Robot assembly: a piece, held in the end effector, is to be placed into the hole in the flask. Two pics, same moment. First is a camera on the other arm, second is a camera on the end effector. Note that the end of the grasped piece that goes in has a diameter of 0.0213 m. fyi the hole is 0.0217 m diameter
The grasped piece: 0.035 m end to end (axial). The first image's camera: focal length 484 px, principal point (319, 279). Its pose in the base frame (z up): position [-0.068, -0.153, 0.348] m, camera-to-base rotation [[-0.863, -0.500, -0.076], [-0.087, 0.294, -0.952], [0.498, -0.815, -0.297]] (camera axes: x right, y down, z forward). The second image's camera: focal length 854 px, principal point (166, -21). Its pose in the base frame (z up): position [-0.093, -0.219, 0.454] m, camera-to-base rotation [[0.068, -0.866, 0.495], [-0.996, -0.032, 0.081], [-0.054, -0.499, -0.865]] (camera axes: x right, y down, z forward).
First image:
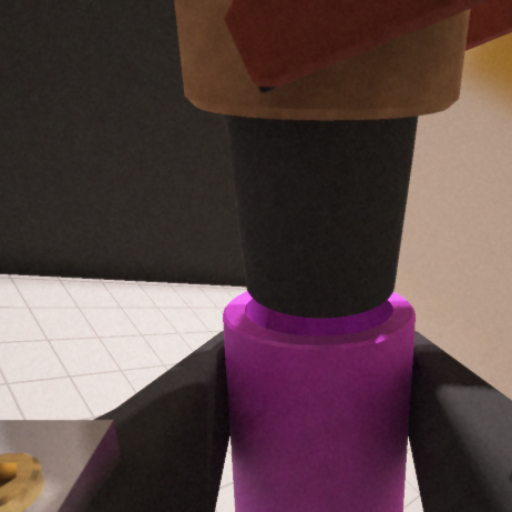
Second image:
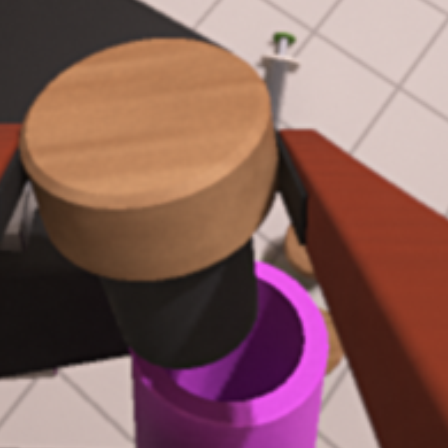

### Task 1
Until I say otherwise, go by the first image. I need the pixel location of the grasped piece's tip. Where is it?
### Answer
(320, 280)
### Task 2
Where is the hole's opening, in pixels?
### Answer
(319, 306)
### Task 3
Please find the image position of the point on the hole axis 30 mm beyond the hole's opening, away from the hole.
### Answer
(319, 87)
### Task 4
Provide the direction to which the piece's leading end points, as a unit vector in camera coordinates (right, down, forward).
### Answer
[-0.01, 0.90, 0.44]
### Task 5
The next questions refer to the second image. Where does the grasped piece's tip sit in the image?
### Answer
(188, 305)
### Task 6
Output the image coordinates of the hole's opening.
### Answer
(227, 331)
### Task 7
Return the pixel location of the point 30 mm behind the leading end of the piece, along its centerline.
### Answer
(149, 141)
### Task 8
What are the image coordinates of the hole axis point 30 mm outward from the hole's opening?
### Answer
(233, 172)
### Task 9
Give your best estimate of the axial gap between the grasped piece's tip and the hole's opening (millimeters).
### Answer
5.7 mm
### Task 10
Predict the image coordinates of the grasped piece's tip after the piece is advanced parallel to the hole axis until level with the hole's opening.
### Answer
(188, 332)
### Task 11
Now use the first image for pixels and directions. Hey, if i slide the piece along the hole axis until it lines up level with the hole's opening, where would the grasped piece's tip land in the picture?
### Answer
(320, 320)
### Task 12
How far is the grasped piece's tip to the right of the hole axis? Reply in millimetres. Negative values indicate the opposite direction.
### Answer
0.2
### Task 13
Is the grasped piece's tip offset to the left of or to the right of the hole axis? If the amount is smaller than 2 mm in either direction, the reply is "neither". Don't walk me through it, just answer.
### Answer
neither
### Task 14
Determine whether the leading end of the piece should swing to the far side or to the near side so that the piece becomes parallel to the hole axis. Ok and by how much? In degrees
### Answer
near side, 9°
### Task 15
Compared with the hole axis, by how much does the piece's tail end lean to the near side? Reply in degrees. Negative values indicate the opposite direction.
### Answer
9
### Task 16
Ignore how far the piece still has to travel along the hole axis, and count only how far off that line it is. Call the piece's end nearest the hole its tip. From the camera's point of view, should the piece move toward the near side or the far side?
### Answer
Toward the far side.
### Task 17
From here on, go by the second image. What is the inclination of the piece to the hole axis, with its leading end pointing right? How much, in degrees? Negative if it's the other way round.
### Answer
9
